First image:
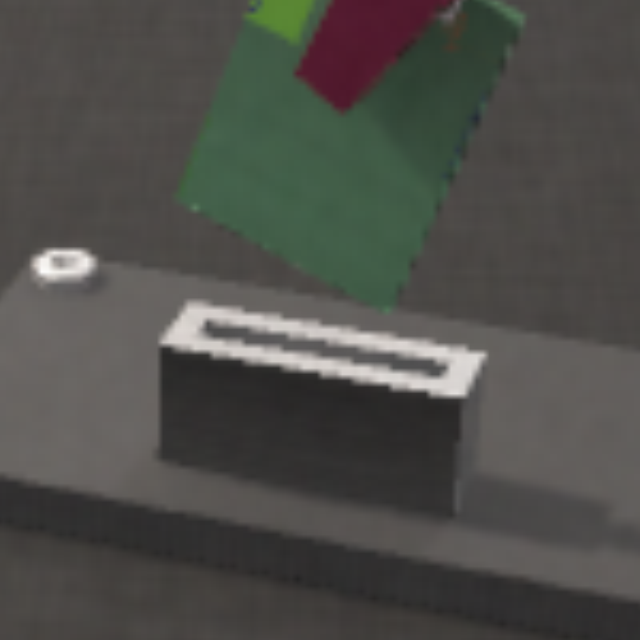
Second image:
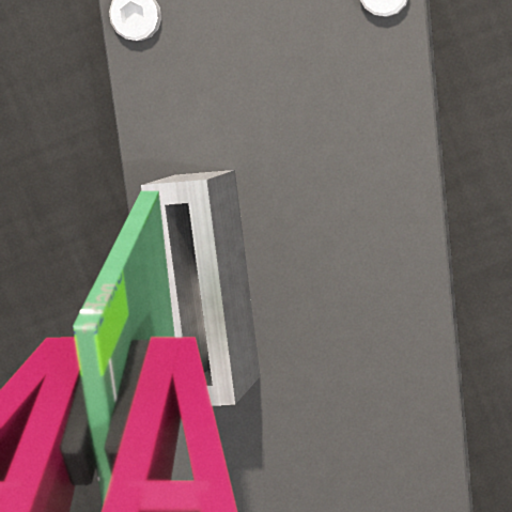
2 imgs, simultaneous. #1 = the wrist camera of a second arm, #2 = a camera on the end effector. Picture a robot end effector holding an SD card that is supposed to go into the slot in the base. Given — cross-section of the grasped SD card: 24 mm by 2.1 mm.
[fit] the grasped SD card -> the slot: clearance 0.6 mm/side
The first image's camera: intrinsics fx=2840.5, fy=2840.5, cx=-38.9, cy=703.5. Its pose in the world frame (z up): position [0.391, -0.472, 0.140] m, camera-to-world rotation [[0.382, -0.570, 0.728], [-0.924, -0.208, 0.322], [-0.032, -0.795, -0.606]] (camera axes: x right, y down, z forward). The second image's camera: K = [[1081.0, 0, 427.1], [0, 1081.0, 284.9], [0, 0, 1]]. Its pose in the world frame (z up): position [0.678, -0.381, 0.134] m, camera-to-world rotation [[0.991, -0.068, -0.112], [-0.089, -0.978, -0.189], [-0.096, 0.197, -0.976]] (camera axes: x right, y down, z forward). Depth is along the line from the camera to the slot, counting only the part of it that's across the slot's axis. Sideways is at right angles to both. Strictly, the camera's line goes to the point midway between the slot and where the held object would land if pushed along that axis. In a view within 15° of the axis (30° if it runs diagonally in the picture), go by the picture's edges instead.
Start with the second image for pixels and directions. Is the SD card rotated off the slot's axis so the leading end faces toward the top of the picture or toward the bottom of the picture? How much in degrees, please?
Up, 18°
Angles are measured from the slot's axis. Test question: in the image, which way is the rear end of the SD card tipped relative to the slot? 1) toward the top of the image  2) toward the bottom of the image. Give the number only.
2
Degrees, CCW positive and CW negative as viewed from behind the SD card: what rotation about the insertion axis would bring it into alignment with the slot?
7°
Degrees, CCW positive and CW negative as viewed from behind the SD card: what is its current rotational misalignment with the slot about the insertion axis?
-7°
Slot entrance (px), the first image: (321, 348)
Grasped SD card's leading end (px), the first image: (282, 254)
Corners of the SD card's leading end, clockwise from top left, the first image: (173, 200), (182, 193), (393, 308), (385, 316)
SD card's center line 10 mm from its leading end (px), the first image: (320, 166)
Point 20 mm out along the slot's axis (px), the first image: (331, 165)
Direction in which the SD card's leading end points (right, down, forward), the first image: [-0.29, 0.74, 0.60]
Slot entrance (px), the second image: (188, 296)
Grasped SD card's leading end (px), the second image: (160, 278)
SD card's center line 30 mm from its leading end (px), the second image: (104, 419)
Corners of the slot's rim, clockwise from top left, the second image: (164, 204), (188, 202), (212, 385), (189, 387)
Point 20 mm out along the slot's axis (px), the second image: (135, 332)
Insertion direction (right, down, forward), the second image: [0.10, -0.20, 0.98]
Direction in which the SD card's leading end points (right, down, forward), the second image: [-0.03, -0.48, 0.88]
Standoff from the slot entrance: 9.7 mm
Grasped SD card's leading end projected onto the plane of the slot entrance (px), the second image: (185, 264)
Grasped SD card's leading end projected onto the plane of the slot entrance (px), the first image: (279, 341)
